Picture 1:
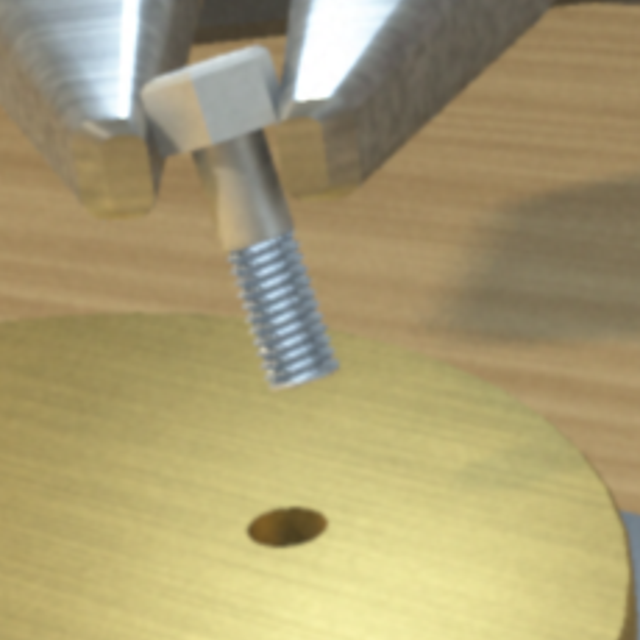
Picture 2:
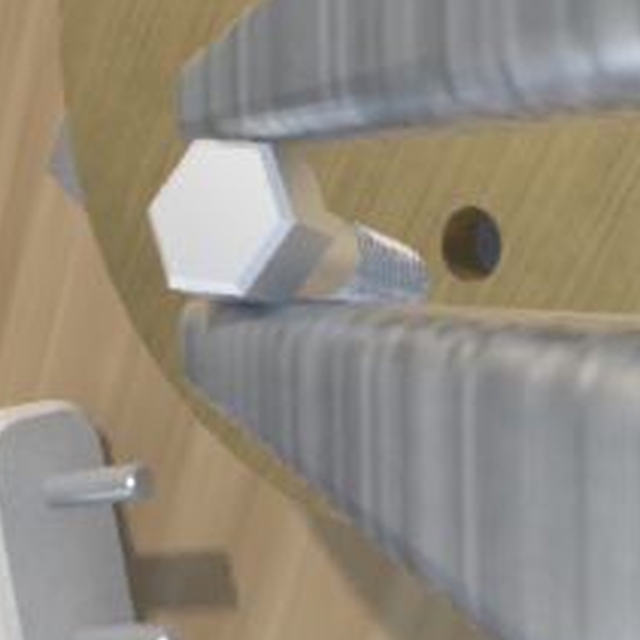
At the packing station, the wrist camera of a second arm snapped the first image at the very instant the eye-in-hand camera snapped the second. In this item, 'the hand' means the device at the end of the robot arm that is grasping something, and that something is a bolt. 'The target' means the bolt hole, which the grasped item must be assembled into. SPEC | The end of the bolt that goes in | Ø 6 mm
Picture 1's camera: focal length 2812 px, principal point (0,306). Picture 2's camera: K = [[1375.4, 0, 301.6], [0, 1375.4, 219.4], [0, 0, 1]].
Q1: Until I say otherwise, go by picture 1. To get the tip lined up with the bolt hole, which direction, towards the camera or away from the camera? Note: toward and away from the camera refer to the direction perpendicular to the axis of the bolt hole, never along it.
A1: Towards
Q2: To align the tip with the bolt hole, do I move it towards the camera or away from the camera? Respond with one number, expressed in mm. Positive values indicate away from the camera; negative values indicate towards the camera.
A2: -1.6
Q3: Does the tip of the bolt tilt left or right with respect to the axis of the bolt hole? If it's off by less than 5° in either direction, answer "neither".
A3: Right
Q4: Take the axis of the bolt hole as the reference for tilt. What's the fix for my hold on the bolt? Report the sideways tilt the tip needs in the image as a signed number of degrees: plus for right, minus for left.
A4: -10.0°
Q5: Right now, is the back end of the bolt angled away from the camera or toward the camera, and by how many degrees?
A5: Away from the camera, 17.7 degrees
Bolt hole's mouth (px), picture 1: (287,527)
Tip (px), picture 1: (304,380)
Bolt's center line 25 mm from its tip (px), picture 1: (204,71)
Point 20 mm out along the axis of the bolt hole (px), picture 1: (254,297)
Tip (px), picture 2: (394,283)
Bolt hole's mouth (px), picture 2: (470,244)
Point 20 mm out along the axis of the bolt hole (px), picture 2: (297,250)
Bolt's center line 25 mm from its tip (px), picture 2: (218,215)
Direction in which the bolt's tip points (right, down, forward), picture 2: [0.48, 0.20, 0.85]
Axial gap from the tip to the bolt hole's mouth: 11.7 mm
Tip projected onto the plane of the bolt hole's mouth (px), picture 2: (489,277)
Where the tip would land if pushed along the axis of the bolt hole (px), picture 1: (322,512)
